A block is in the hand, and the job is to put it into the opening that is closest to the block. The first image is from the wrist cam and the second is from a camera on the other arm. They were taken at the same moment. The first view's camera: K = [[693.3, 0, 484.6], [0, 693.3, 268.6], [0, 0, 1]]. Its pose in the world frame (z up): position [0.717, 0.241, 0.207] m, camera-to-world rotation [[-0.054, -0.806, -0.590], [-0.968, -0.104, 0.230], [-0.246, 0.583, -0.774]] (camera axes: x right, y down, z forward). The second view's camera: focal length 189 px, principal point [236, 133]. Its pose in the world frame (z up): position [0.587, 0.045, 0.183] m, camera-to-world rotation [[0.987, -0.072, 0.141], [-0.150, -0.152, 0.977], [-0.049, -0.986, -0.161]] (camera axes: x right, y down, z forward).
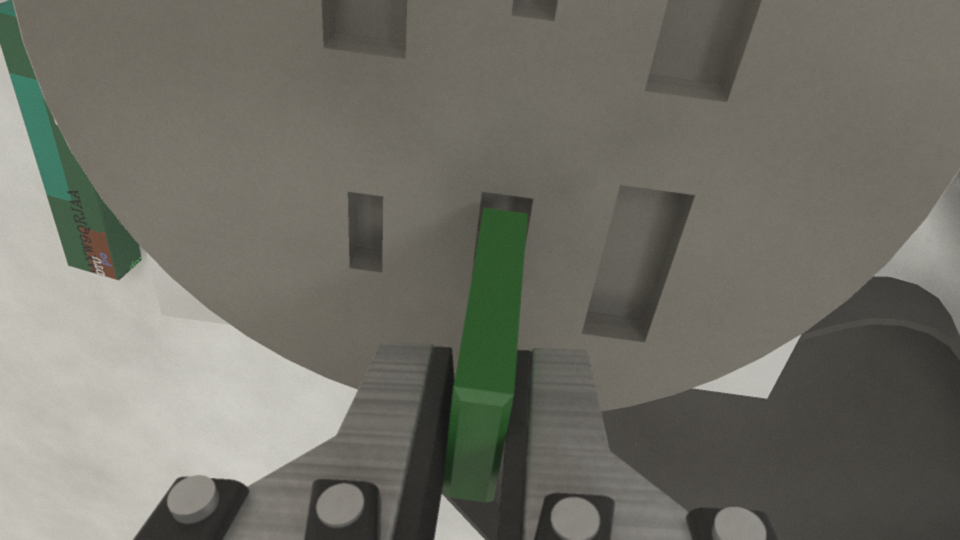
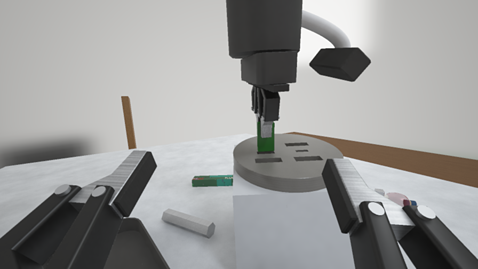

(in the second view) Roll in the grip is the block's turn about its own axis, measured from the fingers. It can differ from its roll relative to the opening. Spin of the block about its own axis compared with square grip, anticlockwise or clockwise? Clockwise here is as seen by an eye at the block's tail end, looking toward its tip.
clockwise
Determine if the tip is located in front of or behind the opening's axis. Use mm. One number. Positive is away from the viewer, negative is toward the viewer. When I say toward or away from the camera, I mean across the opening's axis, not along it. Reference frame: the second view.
0.0
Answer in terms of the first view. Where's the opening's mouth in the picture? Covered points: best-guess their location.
[499, 252]
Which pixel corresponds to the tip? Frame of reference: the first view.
[498, 260]
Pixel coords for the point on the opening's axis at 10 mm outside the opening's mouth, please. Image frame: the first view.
[494, 292]
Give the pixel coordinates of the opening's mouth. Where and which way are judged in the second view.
[265, 152]
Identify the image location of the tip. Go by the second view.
[265, 150]
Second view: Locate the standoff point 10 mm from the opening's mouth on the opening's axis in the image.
[265, 144]
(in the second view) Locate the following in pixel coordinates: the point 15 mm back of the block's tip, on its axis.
[265, 139]
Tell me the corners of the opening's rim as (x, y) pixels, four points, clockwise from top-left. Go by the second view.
[256, 151], [273, 150], [274, 153], [257, 154]
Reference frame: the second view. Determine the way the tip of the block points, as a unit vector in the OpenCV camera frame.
[0.06, 0.95, 0.32]
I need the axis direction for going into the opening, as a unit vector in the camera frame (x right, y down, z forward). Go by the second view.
[0.05, 0.95, 0.32]
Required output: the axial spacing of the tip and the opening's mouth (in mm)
2.3 mm
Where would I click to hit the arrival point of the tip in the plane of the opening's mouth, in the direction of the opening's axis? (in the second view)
[265, 152]
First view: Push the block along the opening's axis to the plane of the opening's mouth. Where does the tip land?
[499, 251]
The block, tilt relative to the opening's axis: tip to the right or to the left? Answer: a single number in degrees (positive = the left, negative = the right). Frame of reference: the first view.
0
